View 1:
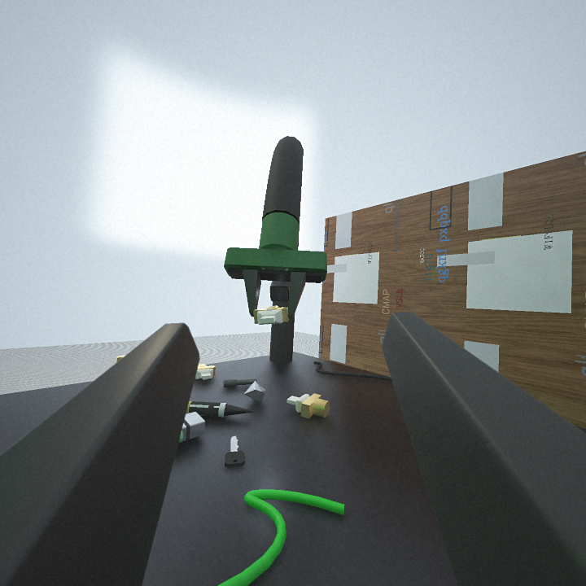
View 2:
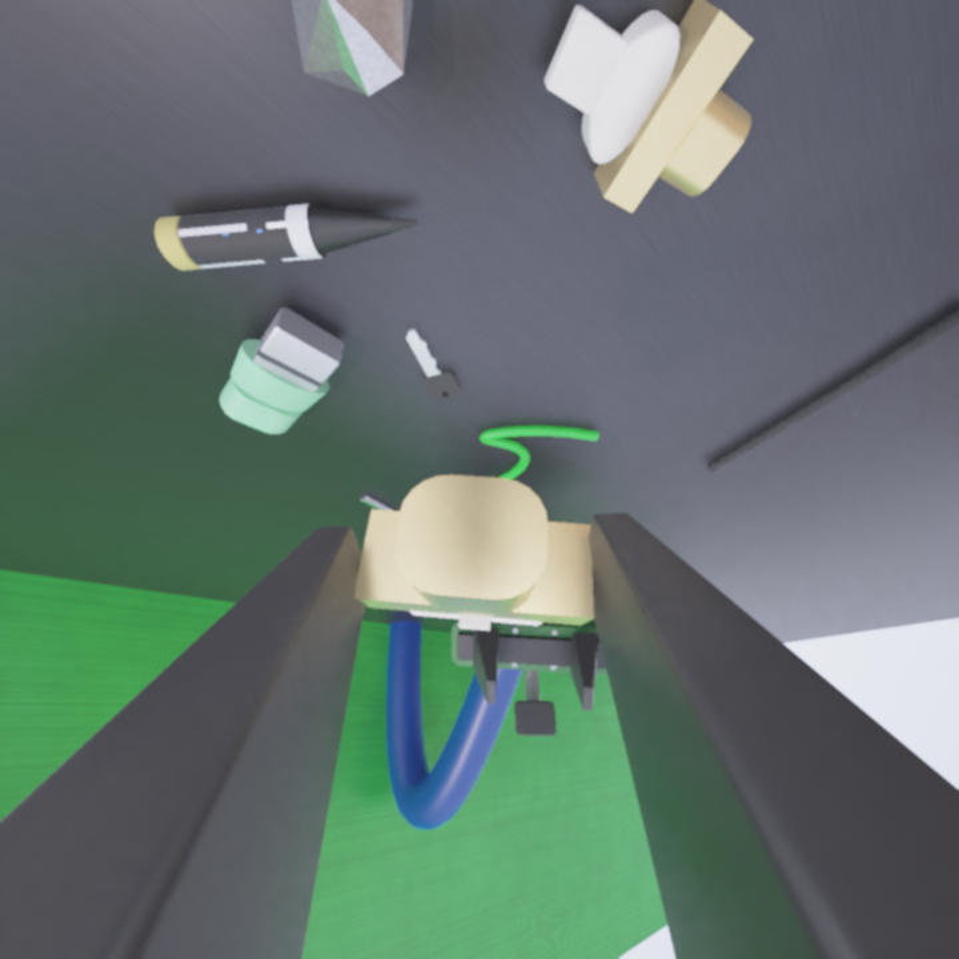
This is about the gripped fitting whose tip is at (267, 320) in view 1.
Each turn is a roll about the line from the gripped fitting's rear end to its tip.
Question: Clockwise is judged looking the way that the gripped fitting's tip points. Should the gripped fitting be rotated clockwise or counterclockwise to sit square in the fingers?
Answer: Counterclockwise
